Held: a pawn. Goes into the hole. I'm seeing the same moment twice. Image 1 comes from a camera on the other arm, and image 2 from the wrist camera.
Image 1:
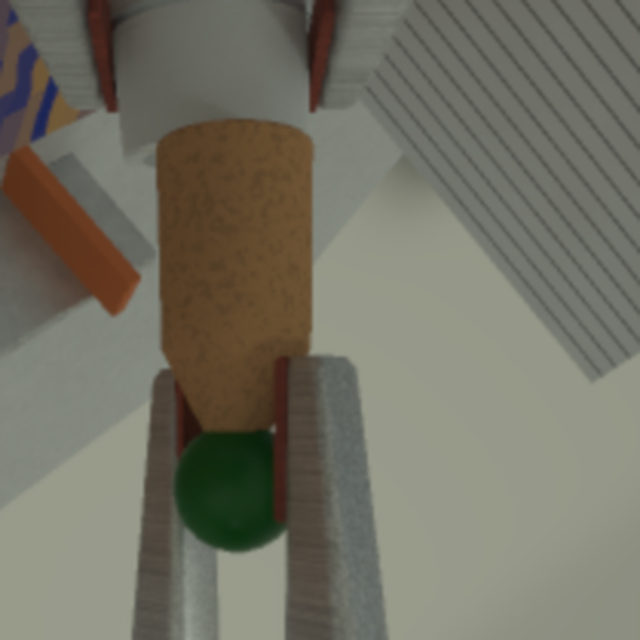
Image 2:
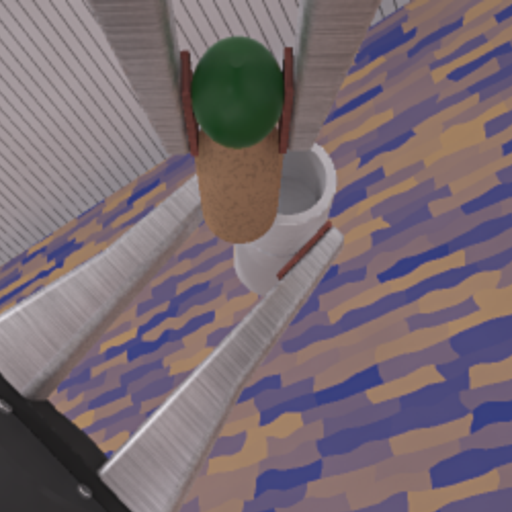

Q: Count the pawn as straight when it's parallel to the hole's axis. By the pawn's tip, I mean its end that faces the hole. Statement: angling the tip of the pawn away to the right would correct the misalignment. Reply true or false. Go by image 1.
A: false
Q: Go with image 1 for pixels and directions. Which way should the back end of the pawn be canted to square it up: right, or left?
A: It should be canted right.
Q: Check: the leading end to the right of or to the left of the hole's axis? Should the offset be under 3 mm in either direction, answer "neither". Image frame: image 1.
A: neither
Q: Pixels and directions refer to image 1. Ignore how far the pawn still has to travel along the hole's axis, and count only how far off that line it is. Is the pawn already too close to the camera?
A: Yes
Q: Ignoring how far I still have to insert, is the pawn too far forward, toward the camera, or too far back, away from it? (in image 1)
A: It's too far forward.
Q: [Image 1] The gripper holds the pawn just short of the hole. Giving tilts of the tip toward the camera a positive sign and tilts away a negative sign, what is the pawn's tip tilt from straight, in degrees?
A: -6°
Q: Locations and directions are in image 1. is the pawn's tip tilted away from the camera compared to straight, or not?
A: yes
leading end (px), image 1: x=234, y=144
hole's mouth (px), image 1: x=216, y=156
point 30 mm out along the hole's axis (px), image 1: x=230, y=386
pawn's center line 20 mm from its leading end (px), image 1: x=235, y=321
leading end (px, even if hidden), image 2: x=239, y=207
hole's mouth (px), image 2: x=287, y=178
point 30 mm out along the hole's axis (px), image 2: x=304, y=80
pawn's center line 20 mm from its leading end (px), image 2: x=238, y=160
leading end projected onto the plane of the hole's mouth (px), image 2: x=239, y=210
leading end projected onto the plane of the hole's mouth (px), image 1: x=233, y=132
